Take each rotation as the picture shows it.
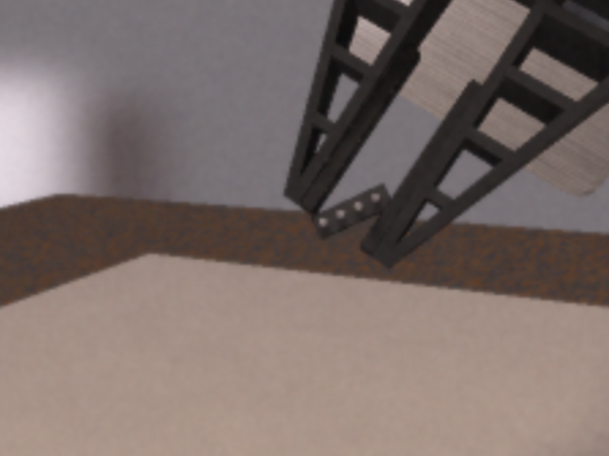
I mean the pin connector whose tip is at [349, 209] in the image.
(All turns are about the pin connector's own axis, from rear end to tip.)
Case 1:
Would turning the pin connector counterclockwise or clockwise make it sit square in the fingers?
counterclockwise

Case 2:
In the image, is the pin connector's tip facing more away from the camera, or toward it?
toward
